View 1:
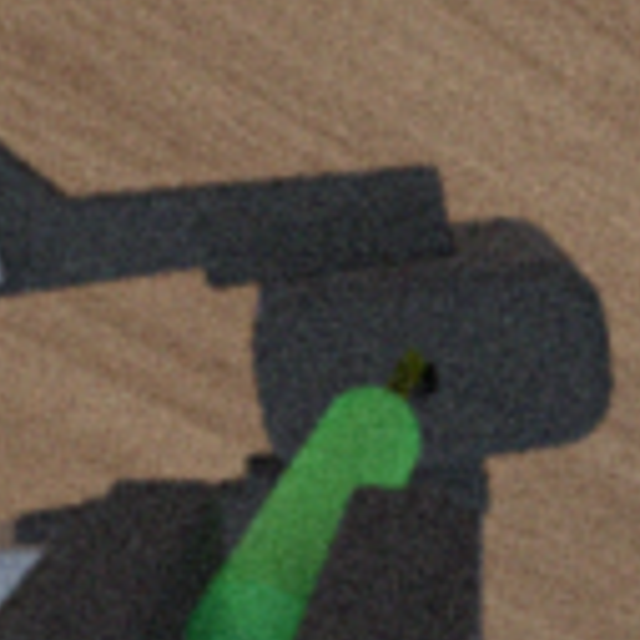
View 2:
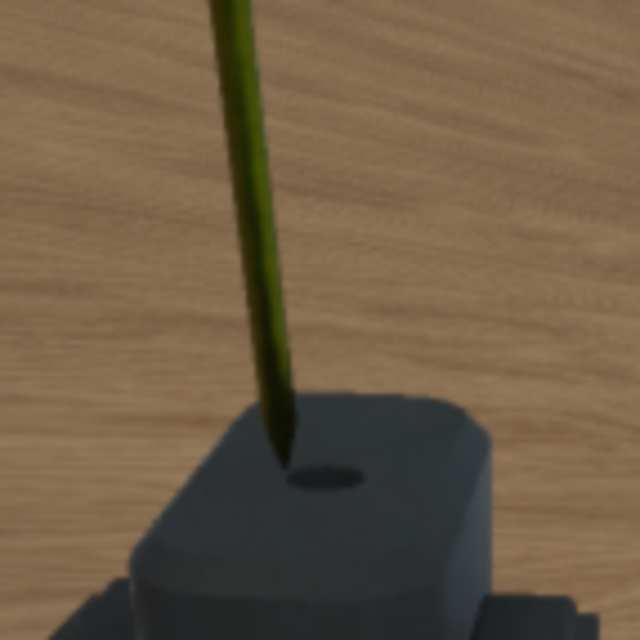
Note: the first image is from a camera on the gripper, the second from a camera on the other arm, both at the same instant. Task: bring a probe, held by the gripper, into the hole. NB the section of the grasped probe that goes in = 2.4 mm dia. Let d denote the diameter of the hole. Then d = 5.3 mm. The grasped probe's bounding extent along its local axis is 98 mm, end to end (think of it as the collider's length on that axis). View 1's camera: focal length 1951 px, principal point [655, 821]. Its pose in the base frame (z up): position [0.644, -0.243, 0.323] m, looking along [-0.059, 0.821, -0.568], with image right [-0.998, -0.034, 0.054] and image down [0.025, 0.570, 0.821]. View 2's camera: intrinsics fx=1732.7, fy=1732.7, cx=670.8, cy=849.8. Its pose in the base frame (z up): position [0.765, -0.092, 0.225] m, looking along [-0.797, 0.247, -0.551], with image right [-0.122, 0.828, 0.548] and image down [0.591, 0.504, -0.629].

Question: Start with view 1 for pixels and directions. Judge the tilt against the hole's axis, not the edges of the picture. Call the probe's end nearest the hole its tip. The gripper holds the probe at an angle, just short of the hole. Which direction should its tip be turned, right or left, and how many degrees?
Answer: Left, 9.1 degrees
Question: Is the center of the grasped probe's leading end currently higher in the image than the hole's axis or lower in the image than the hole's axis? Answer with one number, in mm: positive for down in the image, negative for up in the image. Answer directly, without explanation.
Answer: -3
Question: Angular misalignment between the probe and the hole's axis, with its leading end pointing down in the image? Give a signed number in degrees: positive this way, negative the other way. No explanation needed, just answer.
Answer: -0.8
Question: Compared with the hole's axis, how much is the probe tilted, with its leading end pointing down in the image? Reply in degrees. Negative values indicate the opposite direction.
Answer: -0.8
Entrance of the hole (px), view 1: [415, 380]
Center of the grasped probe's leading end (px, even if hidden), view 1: [417, 353]
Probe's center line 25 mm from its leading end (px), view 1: [389, 403]
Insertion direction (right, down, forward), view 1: [-0.16, -0.39, 0.91]
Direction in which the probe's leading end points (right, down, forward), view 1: [-0.01, -0.41, 0.91]
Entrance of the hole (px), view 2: [325, 476]
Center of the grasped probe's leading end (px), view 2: [285, 469]
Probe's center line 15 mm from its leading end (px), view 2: [260, 258]
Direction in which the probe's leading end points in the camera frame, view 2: [-0.04, 0.76, 0.65]
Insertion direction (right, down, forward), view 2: [-0.04, 0.86, 0.52]
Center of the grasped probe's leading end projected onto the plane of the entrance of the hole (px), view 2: [285, 472]
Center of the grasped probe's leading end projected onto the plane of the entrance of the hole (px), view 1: [416, 353]
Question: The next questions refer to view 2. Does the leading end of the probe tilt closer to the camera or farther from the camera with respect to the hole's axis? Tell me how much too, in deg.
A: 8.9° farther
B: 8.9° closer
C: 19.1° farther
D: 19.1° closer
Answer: A
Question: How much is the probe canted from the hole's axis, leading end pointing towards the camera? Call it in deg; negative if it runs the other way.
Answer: -8.9
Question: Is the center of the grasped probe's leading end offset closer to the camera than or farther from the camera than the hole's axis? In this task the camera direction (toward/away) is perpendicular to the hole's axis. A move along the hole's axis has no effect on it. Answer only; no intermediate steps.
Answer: Farther
